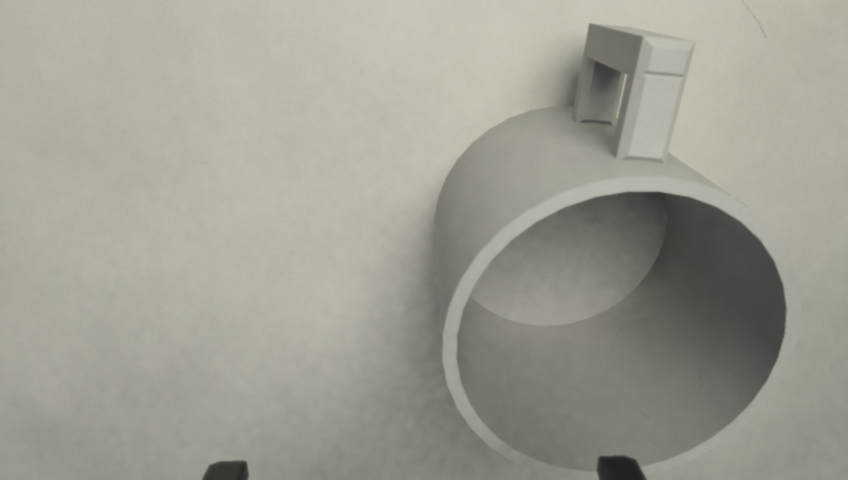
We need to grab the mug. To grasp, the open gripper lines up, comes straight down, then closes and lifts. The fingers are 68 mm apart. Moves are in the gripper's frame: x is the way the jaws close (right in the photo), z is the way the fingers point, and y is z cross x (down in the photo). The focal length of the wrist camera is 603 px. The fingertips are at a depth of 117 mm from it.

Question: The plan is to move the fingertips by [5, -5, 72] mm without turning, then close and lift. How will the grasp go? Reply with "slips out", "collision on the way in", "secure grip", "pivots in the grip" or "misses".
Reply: secure grip

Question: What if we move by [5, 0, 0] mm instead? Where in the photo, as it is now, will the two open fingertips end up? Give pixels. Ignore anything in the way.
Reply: [275, 468] and [624, 463]

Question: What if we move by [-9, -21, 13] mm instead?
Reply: [208, 339] and [548, 335]
